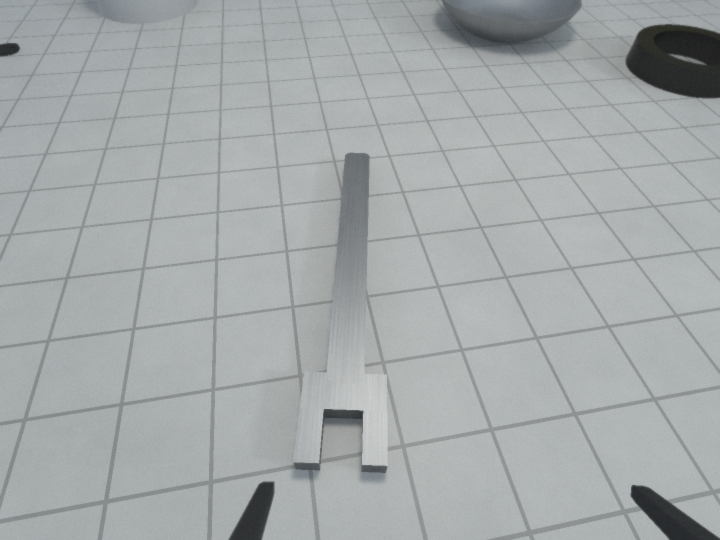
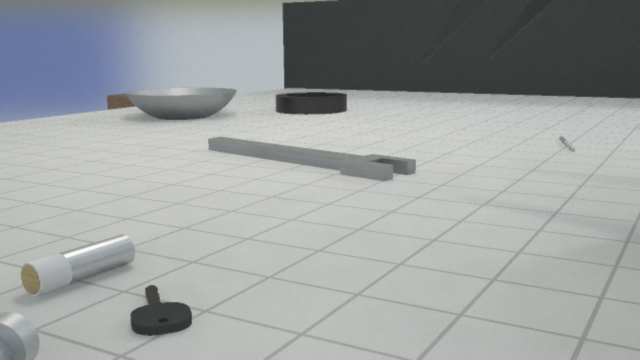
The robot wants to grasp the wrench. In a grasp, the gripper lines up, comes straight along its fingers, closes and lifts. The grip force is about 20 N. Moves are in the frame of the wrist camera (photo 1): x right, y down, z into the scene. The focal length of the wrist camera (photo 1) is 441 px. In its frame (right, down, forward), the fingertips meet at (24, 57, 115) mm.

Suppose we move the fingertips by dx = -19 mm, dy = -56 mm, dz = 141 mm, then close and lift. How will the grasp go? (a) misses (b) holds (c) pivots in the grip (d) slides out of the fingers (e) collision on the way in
a
